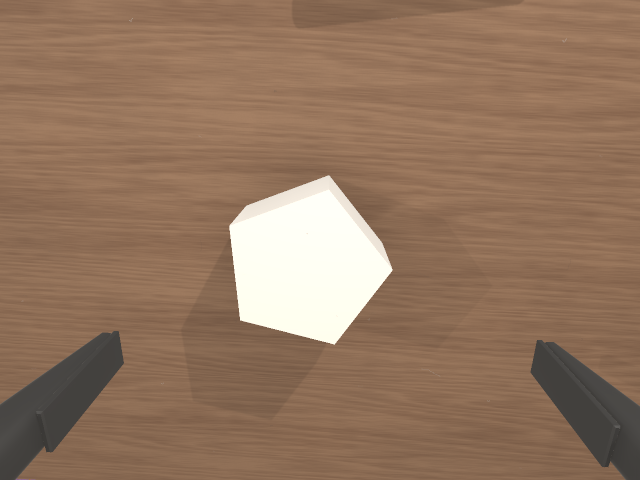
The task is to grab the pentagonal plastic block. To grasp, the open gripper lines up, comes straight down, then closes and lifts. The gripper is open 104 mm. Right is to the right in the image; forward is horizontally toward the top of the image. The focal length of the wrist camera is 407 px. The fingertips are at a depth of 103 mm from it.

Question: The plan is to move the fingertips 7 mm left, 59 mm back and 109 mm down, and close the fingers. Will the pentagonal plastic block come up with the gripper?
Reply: No.

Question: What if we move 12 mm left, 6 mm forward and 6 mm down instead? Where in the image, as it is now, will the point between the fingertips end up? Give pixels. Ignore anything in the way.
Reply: (280, 317)

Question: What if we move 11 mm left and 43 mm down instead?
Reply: (295, 281)
